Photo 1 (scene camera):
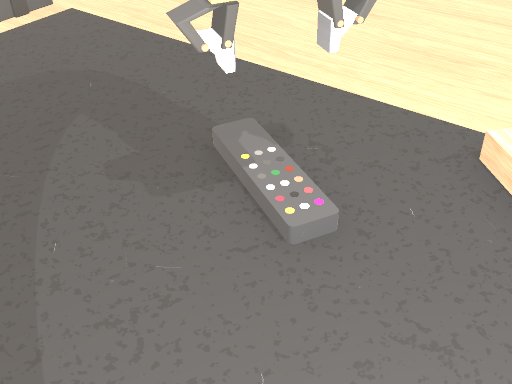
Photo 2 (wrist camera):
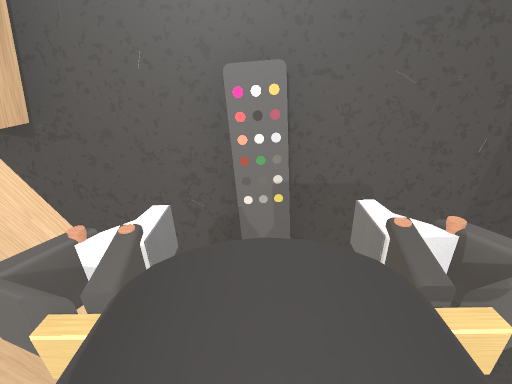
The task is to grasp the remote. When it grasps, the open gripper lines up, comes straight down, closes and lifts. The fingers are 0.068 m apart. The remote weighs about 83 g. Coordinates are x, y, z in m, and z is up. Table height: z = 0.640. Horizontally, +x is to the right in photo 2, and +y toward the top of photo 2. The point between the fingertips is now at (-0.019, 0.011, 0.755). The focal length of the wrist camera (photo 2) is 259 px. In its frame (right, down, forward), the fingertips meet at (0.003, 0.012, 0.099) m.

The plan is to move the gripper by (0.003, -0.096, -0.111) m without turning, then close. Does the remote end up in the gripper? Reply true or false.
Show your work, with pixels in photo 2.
Open fingertips: (227, 250) and (300, 248)
Their height above the table: 0.004 m
Way in: clear.
The fingers overlap it by 0.012 m from their tips.
Width at the pads: 0.040 m
Once gripped, the pads press on it head-on.
Weight: about 83 g
Center of mass: (261, 171), 0.075 m horizontally from the middle of where it's gripped
The pads can hold that.
Answer: true

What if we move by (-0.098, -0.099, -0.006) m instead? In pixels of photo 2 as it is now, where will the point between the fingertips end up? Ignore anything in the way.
(87, 369)

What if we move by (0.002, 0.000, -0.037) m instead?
(266, 186)

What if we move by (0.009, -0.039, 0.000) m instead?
(281, 300)

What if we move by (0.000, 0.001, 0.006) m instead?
(263, 232)
